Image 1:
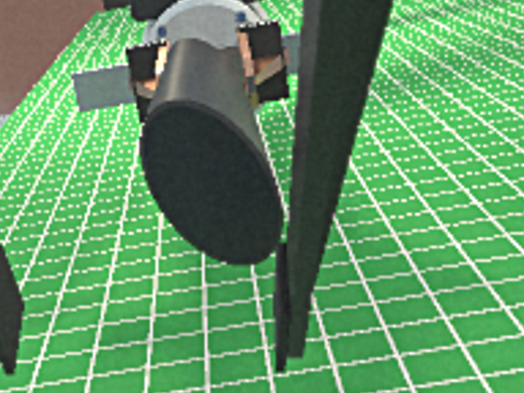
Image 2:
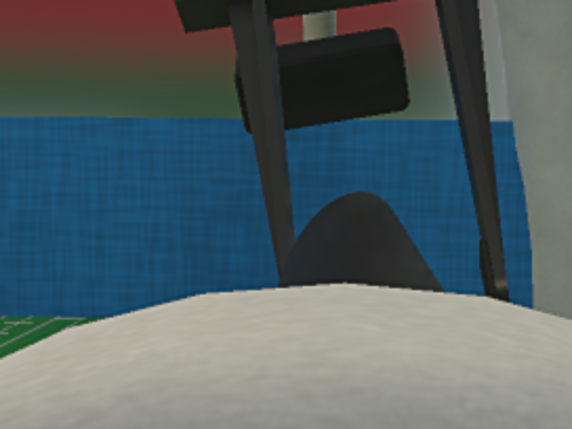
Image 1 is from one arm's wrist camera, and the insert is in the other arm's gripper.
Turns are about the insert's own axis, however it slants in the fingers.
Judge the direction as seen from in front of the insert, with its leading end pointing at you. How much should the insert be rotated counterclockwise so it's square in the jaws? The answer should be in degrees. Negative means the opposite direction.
-25
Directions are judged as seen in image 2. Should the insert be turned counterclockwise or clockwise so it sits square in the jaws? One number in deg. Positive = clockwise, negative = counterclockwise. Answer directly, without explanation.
-25
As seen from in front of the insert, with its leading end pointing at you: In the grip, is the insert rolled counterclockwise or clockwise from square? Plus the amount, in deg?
Counterclockwise, 25°
